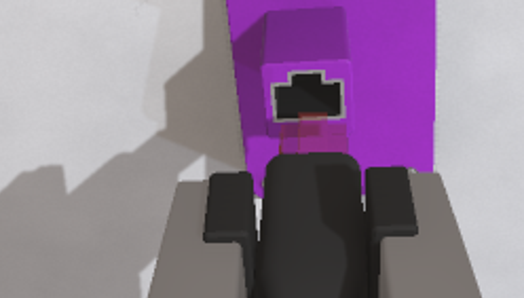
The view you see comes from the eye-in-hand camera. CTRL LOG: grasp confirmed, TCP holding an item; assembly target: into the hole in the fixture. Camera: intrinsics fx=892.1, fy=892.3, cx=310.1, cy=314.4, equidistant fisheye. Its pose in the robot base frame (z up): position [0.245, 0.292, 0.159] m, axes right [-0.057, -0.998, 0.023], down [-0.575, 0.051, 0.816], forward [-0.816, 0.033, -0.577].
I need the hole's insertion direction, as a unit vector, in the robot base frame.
[-0.20, 0.00, -0.98]
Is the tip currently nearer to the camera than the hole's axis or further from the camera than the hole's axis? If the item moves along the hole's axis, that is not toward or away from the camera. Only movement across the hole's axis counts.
Further
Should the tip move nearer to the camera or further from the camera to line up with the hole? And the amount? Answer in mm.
Nearer, 4 mm
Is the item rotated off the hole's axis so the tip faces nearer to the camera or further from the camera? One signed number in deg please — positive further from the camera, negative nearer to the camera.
1.7
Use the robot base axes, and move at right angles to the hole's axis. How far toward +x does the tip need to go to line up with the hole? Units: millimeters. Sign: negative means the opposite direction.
4
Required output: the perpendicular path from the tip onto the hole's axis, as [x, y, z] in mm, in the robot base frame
[4.0, 0.8, -0.8]
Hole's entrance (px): (308, 100)
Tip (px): (314, 138)
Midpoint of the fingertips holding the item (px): (310, 238)
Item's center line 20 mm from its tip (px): (313, 201)
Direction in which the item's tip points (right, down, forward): [0.01, -0.66, 0.75]
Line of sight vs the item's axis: 30.2°
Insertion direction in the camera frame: [-0.01, -0.68, 0.73]
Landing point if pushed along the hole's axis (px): (313, 119)
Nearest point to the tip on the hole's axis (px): (308, 119)
